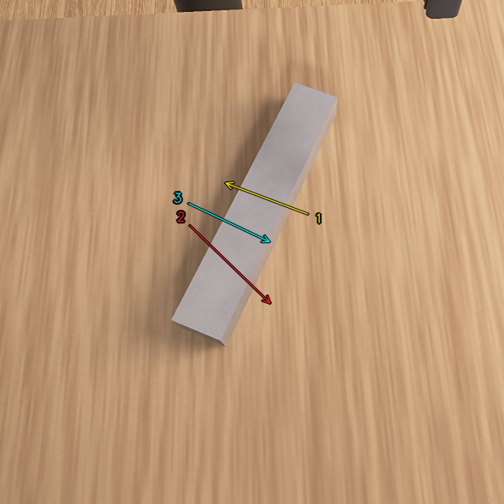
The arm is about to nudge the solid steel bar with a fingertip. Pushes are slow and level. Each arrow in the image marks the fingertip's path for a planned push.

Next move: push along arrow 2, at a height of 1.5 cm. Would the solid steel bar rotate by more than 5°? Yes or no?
Yes
